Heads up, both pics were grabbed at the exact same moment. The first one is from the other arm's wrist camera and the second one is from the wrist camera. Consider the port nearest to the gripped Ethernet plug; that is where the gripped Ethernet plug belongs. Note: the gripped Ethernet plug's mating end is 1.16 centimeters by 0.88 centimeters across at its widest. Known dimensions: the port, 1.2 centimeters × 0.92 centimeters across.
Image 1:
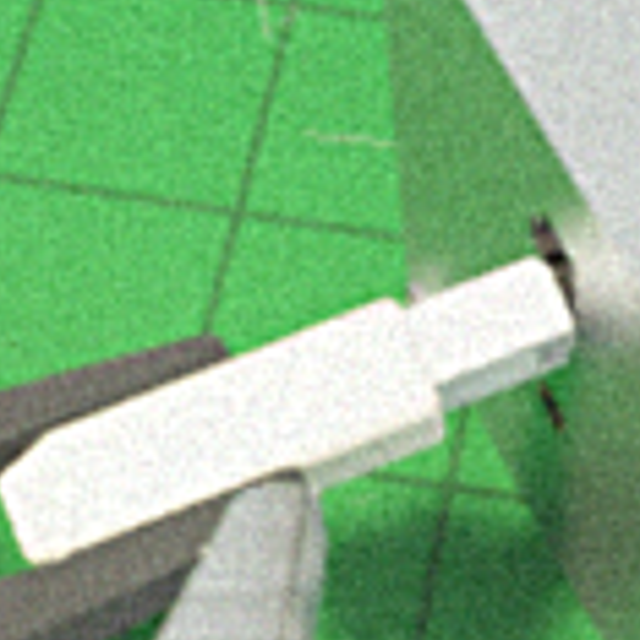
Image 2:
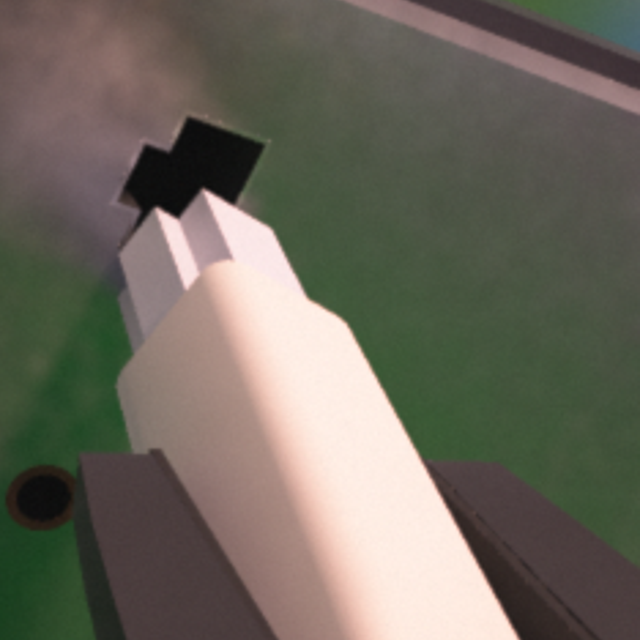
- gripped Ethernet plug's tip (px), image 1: [558, 314]
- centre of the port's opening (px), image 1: [558, 269]
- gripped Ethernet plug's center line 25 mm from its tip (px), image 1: [326, 408]
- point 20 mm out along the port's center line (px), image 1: [373, 347]
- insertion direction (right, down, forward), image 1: [0.89, -0.41, 0.20]
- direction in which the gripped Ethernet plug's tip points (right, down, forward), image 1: [0.92, -0.39, 0.10]
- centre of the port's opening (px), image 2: [194, 195]
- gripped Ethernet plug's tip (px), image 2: [192, 262]
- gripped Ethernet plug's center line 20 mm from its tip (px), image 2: [246, 397]
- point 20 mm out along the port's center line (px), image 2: [278, 305]
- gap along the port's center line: 1 mm
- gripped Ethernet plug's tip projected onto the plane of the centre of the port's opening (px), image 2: [189, 257]
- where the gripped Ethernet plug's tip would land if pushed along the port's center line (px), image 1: [566, 311]

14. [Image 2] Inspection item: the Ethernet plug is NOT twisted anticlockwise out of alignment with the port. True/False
True

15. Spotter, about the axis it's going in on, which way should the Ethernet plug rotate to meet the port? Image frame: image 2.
Counterclockwise

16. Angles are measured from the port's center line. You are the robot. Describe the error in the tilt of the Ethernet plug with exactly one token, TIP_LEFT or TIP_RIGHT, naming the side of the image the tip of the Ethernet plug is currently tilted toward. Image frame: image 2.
TIP_RIGHT

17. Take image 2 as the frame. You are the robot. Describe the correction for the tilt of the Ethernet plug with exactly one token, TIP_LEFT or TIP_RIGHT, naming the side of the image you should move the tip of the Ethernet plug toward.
TIP_LEFT

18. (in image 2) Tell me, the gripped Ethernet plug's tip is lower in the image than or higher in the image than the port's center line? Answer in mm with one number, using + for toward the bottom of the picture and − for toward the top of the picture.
+5

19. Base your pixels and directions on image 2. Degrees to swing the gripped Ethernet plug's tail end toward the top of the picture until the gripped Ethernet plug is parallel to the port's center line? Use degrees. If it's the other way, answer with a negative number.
+3.4

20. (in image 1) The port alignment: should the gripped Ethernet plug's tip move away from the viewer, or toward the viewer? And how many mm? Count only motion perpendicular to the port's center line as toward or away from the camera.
4 mm toward

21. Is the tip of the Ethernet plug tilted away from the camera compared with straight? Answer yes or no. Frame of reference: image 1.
no

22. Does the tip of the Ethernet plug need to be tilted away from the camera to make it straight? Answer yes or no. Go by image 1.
yes
